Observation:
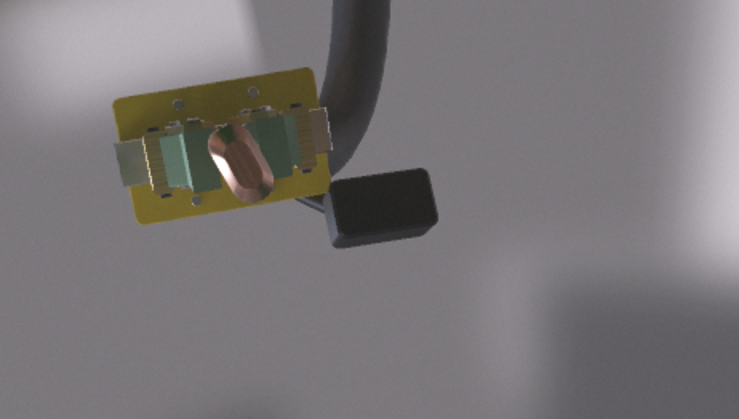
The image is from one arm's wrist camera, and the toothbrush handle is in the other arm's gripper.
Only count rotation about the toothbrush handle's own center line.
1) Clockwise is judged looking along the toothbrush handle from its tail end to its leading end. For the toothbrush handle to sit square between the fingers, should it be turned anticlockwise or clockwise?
Anticlockwise
